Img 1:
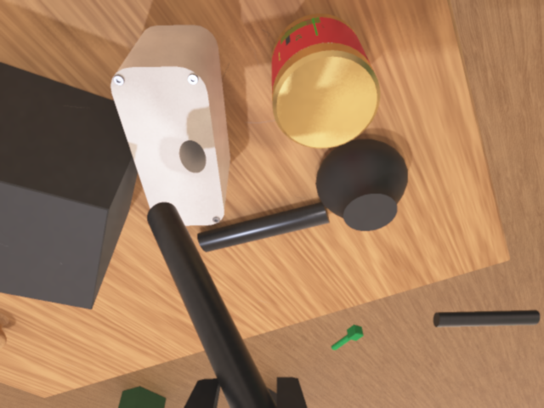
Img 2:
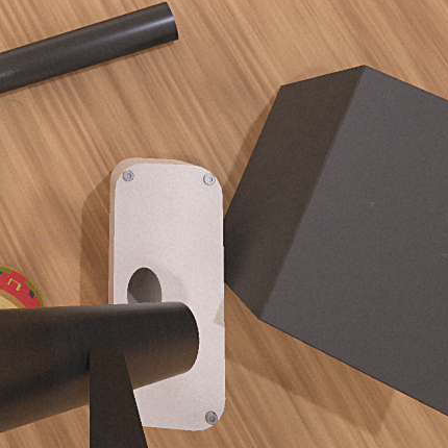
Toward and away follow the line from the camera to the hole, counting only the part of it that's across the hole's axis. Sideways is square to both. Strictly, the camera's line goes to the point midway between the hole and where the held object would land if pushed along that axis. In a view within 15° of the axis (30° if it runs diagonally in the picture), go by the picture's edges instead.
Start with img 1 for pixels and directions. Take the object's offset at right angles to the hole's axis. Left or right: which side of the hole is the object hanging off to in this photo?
left

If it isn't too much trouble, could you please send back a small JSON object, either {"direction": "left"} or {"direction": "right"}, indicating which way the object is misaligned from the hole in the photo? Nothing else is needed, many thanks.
{"direction": "left"}

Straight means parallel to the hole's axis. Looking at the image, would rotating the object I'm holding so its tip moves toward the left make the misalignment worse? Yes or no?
Yes

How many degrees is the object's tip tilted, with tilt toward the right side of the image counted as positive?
-31°

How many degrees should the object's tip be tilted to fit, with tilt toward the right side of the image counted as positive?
31°
